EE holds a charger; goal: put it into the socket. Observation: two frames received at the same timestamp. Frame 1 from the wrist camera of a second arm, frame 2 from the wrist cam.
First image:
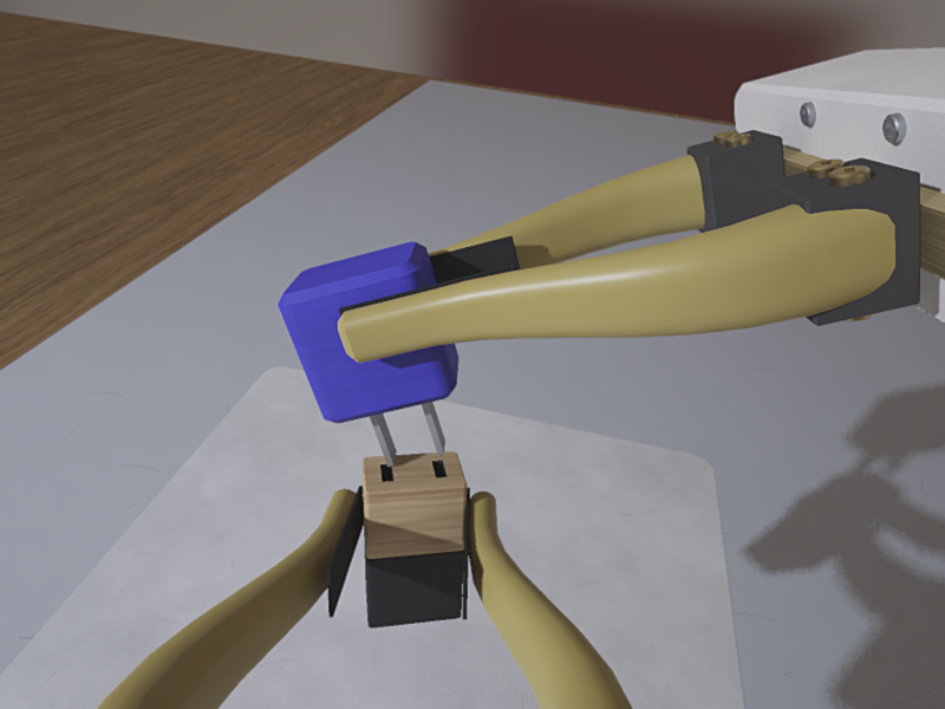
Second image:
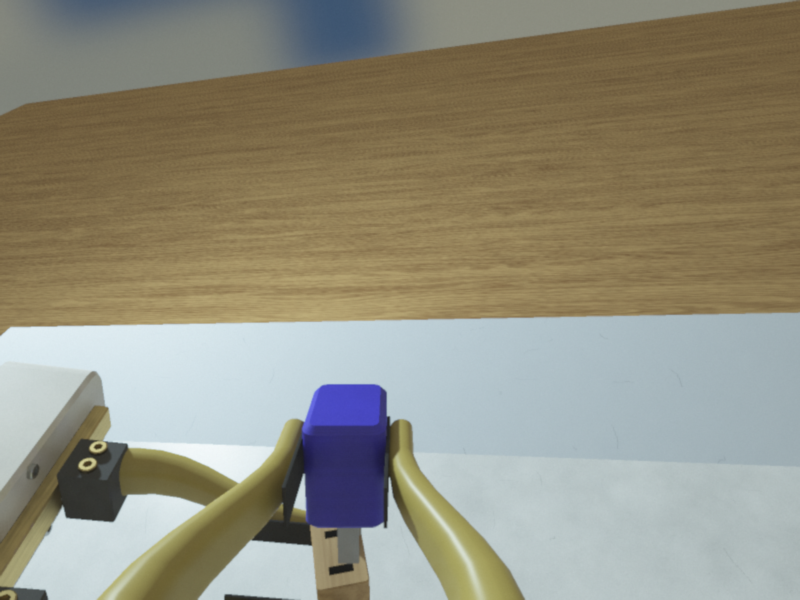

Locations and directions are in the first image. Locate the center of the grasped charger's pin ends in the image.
(417, 454)
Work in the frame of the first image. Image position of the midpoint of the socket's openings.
(413, 470)
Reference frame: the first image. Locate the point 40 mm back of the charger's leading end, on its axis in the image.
(365, 305)
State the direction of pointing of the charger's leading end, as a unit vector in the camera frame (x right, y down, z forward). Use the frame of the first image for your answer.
[0.26, 0.89, 0.38]
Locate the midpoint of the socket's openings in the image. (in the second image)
(338, 550)
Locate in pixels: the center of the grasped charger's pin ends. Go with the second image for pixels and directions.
(350, 548)
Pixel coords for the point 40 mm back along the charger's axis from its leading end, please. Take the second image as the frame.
(348, 432)
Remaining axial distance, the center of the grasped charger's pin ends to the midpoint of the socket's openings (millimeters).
2.2 mm
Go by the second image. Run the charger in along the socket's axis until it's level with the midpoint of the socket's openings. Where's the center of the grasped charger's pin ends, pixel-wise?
(350, 552)
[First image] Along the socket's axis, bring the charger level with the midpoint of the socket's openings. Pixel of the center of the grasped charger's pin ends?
(417, 462)
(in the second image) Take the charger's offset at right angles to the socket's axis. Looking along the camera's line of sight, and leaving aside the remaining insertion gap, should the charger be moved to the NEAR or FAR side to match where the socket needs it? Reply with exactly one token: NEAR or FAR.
FAR
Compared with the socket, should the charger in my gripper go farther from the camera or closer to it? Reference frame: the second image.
It should go farther from the camera.
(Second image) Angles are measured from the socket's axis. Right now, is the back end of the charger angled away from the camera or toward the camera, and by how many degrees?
Away from the camera, 17.2 degrees
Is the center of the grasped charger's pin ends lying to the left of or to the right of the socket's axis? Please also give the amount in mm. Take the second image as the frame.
right, 3.7 mm
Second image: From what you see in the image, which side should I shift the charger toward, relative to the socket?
The left
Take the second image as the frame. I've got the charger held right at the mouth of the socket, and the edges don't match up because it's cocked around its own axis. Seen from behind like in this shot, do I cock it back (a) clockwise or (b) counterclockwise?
b
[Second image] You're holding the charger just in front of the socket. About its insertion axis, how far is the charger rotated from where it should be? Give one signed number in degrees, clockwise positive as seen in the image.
+11.7°
